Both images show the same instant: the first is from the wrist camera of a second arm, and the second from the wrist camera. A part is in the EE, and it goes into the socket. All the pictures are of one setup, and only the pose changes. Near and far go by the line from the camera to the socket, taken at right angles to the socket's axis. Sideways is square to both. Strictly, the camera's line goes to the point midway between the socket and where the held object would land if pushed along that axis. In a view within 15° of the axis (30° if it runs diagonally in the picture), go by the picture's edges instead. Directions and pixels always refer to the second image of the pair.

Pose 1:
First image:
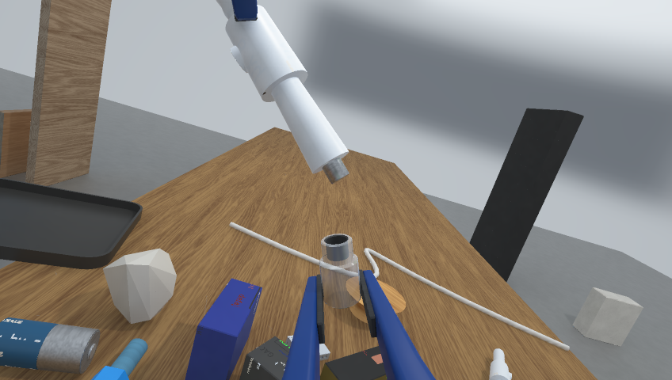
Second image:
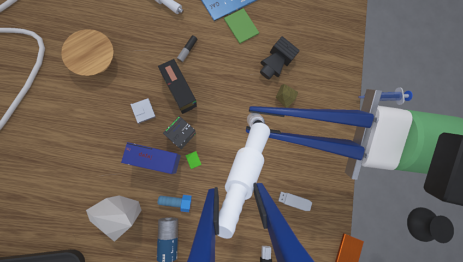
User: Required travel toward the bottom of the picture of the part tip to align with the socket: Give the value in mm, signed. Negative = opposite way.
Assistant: 4
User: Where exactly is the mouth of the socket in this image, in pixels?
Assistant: (258, 124)

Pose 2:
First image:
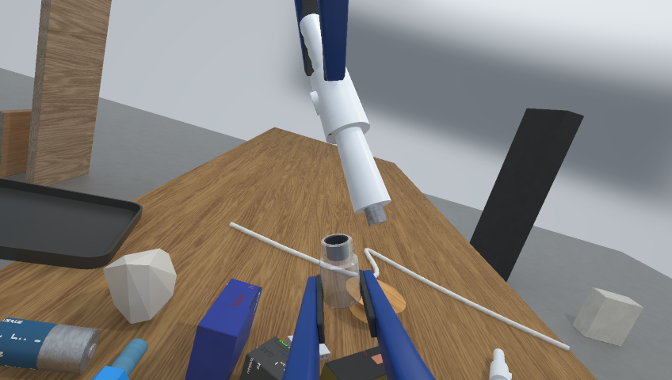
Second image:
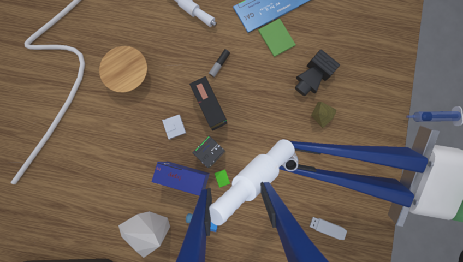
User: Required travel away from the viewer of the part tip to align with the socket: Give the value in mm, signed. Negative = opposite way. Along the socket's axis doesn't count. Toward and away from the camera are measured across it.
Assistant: 17
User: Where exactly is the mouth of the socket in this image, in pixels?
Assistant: (291, 165)

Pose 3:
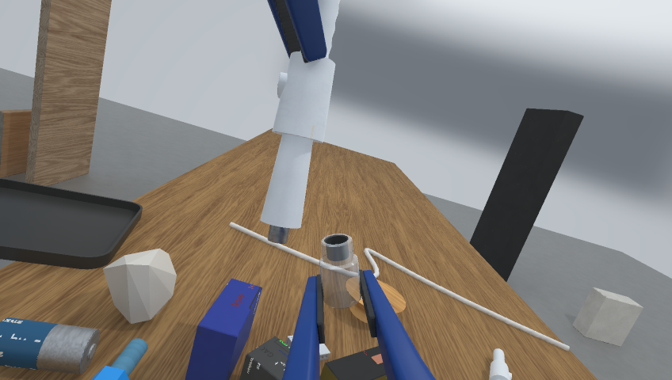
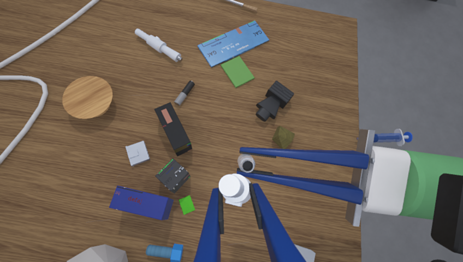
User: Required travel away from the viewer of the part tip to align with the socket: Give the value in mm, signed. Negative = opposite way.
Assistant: -18
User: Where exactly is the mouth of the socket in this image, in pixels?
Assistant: (247, 166)

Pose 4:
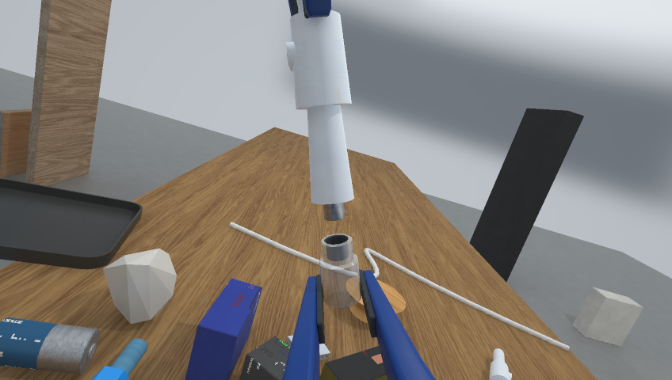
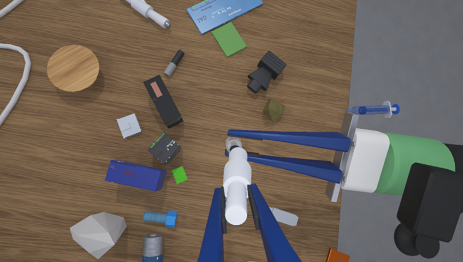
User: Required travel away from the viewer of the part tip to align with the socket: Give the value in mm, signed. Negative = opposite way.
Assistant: -1
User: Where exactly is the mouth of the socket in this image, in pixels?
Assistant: (234, 150)

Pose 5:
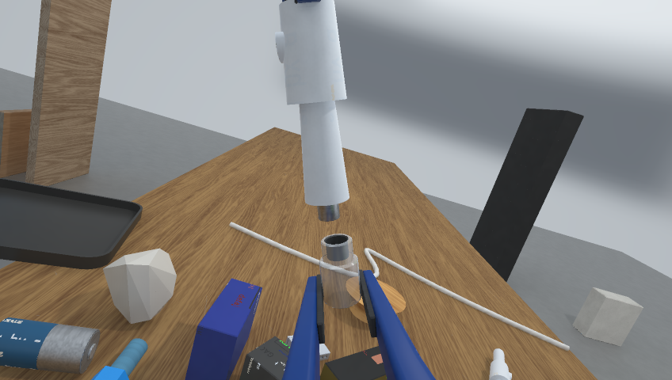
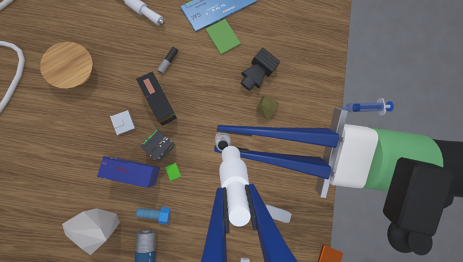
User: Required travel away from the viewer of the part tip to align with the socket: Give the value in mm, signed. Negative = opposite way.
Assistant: -3
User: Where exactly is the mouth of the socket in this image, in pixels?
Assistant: (223, 145)

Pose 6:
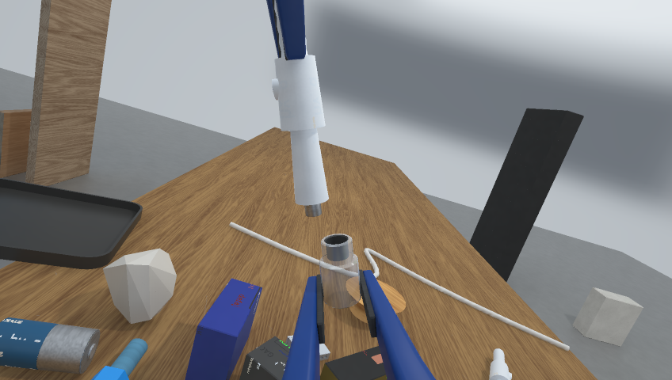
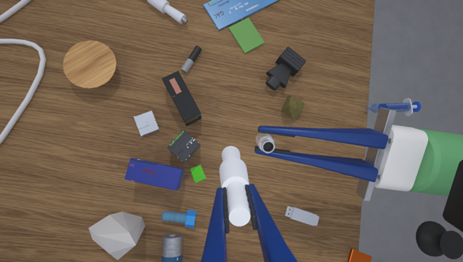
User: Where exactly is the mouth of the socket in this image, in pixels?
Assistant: (268, 146)
